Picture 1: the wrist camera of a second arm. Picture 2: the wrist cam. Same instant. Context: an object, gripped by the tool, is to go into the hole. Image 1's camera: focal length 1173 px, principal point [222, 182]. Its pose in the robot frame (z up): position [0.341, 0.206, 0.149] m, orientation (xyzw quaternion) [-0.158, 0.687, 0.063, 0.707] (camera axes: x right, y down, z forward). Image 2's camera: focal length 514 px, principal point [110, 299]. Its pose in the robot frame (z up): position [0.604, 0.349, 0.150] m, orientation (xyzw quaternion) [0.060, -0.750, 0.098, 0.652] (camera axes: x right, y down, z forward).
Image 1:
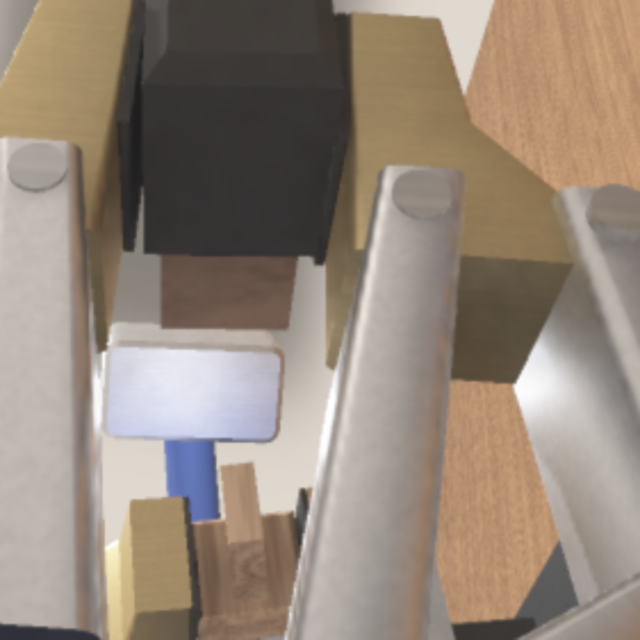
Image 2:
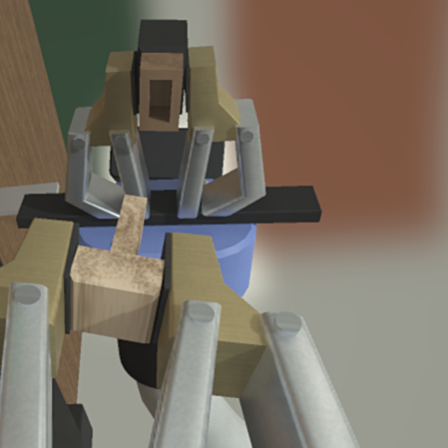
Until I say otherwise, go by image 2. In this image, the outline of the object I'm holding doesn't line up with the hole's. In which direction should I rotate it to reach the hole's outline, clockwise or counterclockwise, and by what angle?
Counterclockwise, 5°.

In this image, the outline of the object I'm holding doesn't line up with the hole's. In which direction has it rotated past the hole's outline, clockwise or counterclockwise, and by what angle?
Clockwise, 5°.

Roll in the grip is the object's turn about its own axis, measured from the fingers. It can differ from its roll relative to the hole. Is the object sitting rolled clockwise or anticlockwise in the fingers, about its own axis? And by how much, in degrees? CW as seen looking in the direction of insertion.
0°

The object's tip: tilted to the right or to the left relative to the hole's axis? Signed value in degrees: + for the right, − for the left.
5

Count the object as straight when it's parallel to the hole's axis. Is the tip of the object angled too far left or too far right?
Too far right

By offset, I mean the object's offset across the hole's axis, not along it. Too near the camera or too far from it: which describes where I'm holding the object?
Too near the camera.

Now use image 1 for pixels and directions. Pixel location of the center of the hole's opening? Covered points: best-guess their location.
[223, 252]

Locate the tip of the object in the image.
[241, 501]

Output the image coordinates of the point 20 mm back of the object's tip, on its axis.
[246, 562]

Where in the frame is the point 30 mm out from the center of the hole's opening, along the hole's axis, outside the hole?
[213, 403]

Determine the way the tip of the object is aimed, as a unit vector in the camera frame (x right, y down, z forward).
[-0.05, -0.68, -0.73]

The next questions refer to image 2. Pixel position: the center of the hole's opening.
[160, 101]

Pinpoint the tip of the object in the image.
[133, 217]

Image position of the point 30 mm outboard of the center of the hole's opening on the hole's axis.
[157, 155]

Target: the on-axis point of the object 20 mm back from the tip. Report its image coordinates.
[119, 277]

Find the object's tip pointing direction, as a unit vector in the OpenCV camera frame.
[0.18, -0.74, 0.64]

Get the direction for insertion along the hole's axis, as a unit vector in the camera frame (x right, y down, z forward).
[0.09, -0.75, 0.66]

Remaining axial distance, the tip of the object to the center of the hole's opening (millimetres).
59.7 mm

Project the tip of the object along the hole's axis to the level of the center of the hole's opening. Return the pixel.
[144, 95]

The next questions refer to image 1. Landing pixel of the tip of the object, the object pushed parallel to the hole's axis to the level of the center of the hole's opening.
[269, 239]

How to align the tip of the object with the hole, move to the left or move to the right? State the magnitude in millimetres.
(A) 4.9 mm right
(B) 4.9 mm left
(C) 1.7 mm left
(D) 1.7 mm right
B

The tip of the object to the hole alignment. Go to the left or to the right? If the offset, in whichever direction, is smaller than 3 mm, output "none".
Left

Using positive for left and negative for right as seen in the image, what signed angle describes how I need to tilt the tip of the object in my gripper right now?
-5°
